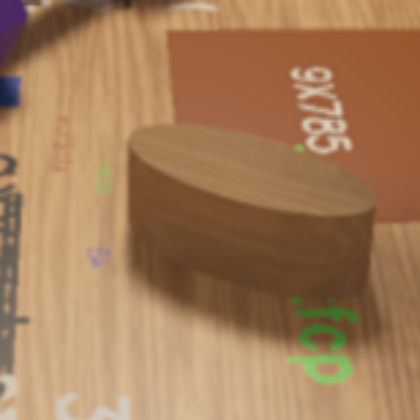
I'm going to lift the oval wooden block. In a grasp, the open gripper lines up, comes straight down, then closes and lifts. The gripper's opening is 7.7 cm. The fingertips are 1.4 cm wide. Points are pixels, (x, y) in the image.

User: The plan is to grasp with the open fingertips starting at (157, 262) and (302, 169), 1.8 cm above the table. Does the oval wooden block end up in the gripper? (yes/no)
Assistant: yes
